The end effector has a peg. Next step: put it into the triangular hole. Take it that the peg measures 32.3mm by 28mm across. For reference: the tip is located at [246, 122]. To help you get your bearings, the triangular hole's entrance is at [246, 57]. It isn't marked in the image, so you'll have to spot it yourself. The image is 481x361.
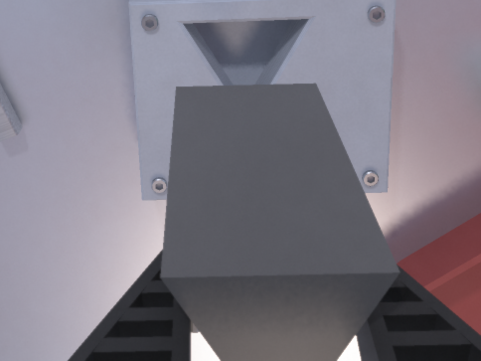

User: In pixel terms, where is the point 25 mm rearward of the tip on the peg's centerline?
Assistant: [253, 168]
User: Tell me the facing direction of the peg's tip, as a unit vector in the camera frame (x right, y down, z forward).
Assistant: [0.00, -0.30, 0.95]
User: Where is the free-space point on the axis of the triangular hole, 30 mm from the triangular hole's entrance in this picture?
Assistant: [254, 95]
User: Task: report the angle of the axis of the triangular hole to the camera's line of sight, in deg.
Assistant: 18
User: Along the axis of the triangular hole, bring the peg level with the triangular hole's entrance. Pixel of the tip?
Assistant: [238, 72]
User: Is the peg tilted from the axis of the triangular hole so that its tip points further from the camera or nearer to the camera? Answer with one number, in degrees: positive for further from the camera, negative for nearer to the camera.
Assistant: 1
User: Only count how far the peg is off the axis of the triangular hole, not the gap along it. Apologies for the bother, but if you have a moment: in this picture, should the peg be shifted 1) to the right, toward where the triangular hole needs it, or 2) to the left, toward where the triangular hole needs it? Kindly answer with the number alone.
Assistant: 1
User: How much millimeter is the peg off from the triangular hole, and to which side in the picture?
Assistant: 3.0 mm to the left
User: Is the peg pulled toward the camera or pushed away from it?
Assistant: pushed
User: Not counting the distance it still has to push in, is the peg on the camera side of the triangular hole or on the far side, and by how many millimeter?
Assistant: On the far side, 4.1 mm.
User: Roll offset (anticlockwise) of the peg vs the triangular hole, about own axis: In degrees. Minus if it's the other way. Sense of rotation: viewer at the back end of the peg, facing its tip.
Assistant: -1
